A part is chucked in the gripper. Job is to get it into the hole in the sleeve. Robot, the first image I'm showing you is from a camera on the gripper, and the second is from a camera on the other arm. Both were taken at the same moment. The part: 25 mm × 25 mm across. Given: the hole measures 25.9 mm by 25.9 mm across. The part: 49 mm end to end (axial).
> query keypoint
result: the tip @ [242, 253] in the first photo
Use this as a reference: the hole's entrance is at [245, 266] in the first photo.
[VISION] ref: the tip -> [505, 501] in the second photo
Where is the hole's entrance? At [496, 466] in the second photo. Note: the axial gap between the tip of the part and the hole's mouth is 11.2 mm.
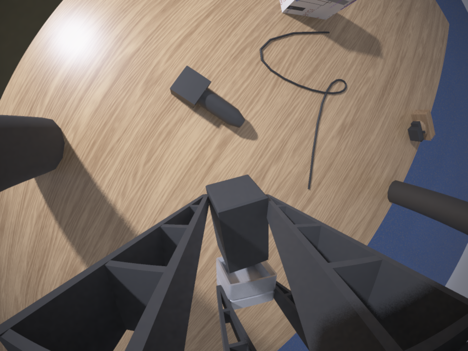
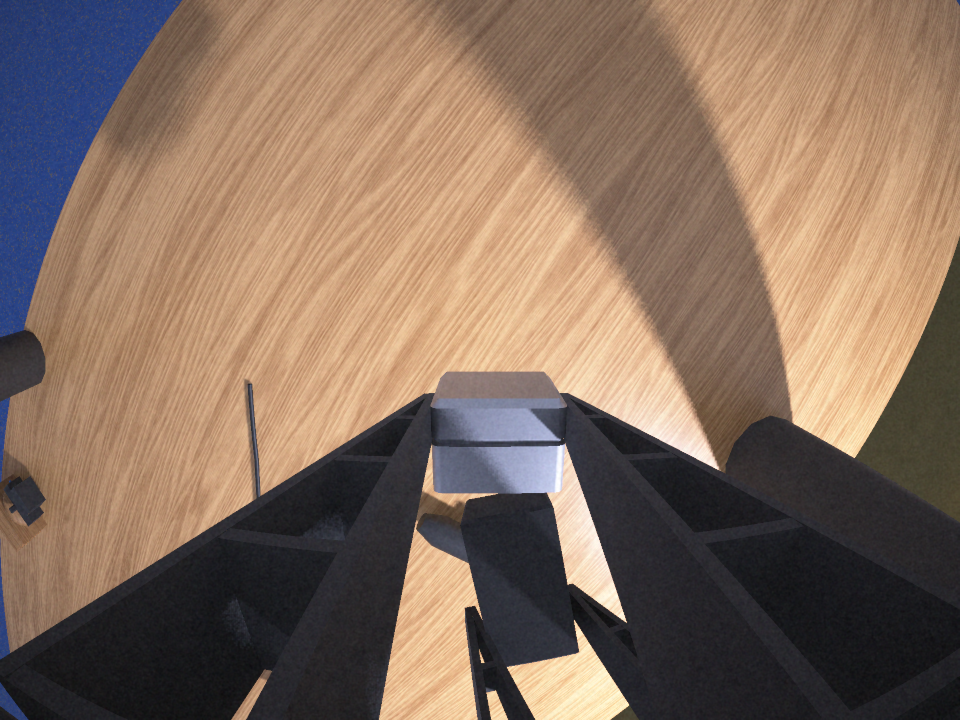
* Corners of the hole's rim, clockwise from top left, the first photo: [221, 259], [255, 253], [271, 273], [232, 281]
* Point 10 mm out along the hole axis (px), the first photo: [245, 254]
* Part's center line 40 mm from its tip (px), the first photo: [236, 204]
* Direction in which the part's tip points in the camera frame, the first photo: [0.10, 0.86, 0.50]
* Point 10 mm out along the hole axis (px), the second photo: [495, 497]
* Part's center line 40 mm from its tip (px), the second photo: [529, 619]
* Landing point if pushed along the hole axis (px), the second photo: [505, 466]
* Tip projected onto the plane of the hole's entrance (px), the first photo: [241, 267]

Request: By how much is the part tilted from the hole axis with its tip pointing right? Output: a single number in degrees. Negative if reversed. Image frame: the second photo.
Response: -12

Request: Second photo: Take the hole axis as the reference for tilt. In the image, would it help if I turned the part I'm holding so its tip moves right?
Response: Yes

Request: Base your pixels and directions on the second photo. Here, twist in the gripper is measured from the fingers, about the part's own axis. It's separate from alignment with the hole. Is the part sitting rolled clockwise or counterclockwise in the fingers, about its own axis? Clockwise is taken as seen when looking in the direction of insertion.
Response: Counterclockwise

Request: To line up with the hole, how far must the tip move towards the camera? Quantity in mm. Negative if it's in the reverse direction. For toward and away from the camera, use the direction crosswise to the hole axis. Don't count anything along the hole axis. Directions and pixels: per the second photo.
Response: -0.1

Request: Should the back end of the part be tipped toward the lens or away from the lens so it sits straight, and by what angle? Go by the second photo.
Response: Away from the lens, 14°

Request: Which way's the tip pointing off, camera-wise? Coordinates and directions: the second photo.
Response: Away from the camera.

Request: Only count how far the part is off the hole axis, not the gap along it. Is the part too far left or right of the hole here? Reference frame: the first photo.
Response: left

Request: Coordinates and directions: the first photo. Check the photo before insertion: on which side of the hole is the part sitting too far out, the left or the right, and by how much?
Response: The left, 2.4 mm
